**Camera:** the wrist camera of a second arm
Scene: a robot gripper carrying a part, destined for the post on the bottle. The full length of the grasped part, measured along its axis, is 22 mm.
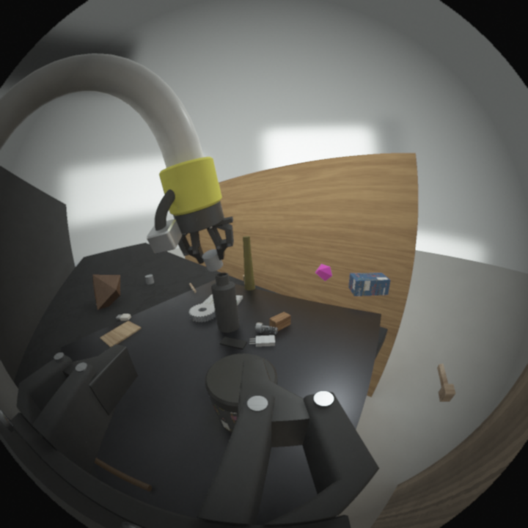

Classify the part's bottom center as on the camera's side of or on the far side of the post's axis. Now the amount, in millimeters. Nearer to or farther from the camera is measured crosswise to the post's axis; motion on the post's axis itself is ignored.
Hard to tell from this view: somewhere between 7 mm to the camera's side and 13 mm to the far side. I'd look again from closer, or from another side.
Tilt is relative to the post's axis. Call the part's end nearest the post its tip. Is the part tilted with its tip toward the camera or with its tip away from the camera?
It's tilted 17° with its tip away from the camera.
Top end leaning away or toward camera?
toward
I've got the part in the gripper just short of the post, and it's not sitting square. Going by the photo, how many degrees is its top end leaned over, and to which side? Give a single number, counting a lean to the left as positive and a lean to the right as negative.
14°
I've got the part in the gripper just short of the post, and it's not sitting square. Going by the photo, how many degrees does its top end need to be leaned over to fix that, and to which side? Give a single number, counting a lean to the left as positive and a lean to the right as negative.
-14°
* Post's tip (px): (221, 274)
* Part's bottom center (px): (215, 266)
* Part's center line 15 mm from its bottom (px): (211, 257)
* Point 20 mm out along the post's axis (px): (220, 261)
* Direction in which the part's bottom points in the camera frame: [0.21, 0.79, 0.57]
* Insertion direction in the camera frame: [0.05, 0.96, 0.28]
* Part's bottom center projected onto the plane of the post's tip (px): (216, 274)
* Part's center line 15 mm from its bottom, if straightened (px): (214, 256)
